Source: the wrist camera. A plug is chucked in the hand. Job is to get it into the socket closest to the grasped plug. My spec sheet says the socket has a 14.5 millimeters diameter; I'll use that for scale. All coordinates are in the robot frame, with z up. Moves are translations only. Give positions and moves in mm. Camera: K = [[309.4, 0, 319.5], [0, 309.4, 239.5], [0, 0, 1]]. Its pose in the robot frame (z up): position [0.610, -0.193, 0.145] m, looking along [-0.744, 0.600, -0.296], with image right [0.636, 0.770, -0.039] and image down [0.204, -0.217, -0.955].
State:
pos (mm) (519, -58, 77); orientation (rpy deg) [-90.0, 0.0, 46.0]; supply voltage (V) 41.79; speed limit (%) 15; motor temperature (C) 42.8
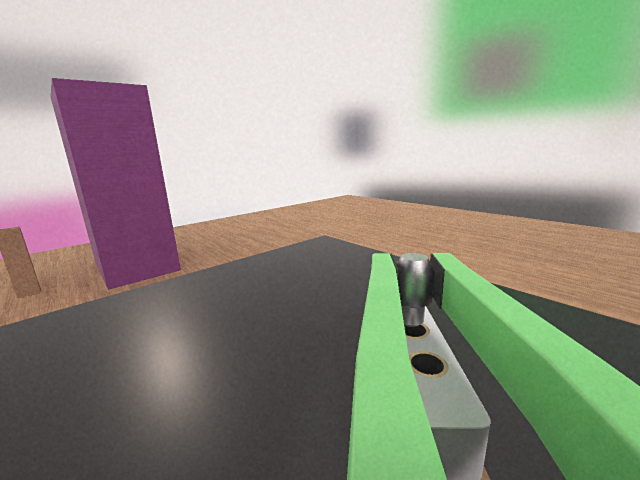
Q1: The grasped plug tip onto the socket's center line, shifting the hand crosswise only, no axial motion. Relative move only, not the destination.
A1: (1, 1, 0)

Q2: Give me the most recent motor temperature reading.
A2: 42.8 C
